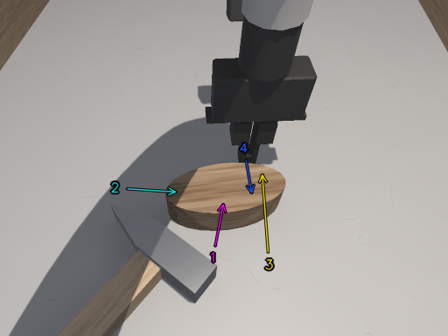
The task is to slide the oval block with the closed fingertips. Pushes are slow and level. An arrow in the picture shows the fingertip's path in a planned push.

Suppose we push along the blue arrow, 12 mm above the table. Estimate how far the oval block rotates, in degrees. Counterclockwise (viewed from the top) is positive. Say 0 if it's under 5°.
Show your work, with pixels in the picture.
The push goes from [246, 160] to [251, 192].
In the picture, it goes mostly down.
The center of mass is at [224, 196].
The push's line passes right of the center of mass.
Pushing down, right of the center of mass, turns it clockwise.
Answer: -23
